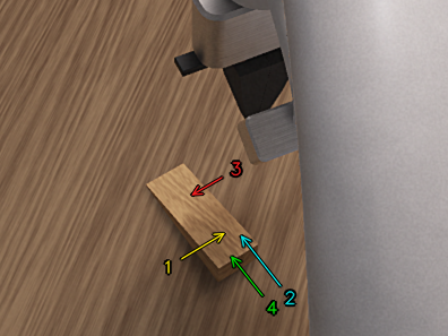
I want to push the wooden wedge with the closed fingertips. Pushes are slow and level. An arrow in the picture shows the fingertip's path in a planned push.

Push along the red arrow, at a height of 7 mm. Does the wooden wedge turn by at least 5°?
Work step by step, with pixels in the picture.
The push goes from [222, 177] to [192, 194].
In the picture, it goes mostly left.
The center of mass is at [209, 229].
The push's line passes above the center of mass.
Pushing left, above the center of mass, turns it counterclockwise.
Answer: Yes
